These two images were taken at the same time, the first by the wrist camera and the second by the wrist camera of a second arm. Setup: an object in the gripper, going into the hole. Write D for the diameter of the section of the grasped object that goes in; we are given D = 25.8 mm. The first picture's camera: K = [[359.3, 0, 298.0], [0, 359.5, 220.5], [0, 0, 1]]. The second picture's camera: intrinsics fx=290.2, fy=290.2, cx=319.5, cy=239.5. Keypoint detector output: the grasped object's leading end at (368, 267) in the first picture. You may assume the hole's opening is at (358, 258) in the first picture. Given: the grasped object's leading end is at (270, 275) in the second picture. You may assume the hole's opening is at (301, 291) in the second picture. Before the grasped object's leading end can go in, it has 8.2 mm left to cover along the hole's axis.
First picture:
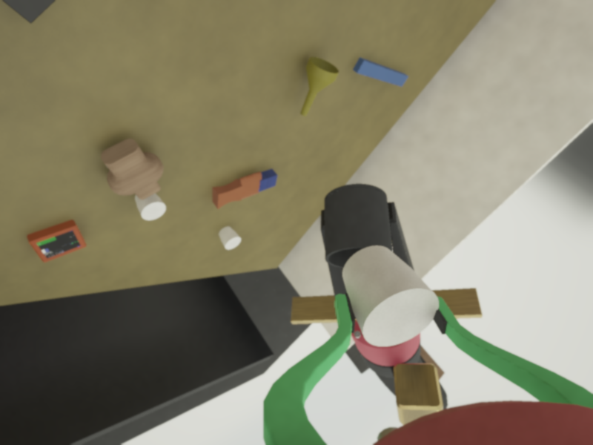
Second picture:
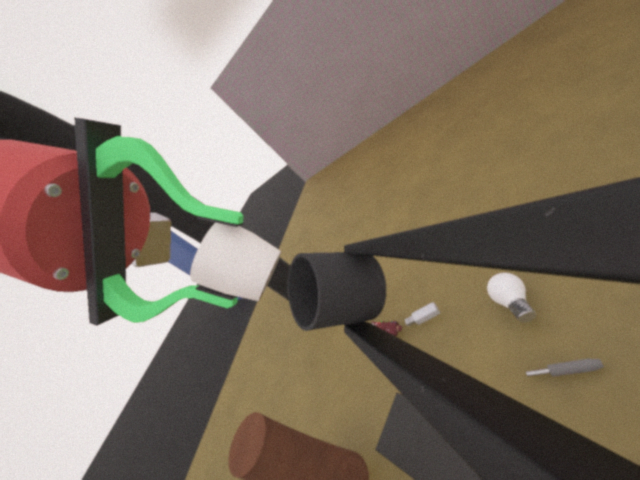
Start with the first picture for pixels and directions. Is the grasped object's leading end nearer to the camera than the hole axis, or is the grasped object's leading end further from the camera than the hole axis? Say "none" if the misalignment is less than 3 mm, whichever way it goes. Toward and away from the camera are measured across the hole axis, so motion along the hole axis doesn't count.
nearer
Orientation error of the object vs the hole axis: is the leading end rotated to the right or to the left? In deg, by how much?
left, 21.2°
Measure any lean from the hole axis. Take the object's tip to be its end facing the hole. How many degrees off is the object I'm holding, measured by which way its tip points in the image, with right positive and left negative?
-21.2°
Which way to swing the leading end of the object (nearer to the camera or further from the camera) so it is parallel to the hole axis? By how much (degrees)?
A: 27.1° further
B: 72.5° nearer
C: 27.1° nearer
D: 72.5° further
C
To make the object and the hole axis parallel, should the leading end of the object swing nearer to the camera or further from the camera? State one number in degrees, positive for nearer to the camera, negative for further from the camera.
27.1
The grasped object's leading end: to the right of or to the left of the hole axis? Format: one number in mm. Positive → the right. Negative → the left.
3.6
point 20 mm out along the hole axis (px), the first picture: (361, 305)
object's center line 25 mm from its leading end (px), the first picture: (399, 316)
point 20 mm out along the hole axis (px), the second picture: (249, 296)
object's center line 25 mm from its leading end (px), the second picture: (212, 251)
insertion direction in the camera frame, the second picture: [0.88, 0.00, 0.48]
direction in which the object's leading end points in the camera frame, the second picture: [0.91, 0.40, 0.05]
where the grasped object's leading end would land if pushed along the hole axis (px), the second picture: (289, 274)
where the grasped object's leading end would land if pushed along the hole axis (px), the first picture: (366, 247)
